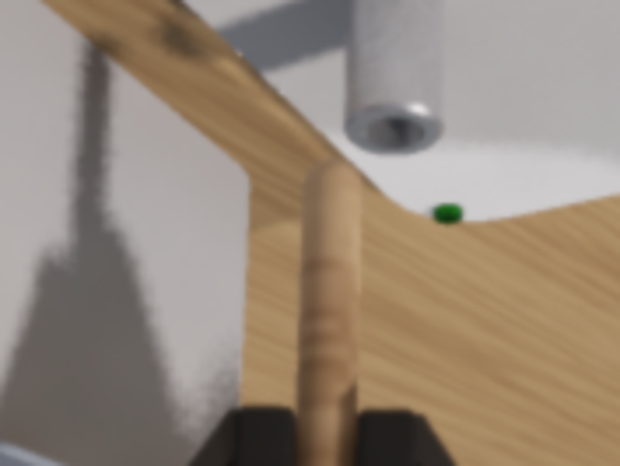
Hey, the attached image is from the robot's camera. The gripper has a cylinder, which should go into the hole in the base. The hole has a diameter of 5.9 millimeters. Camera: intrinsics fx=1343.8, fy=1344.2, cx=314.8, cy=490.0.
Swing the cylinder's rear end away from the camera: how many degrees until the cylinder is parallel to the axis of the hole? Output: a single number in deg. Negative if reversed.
-1.4
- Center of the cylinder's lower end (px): (333, 161)
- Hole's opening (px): (393, 133)
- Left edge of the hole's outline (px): (362, 133)
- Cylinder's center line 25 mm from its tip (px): (326, 414)
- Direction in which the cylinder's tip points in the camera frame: [0.03, -0.97, 0.24]
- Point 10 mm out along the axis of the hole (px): (392, 228)
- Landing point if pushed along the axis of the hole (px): (334, 128)
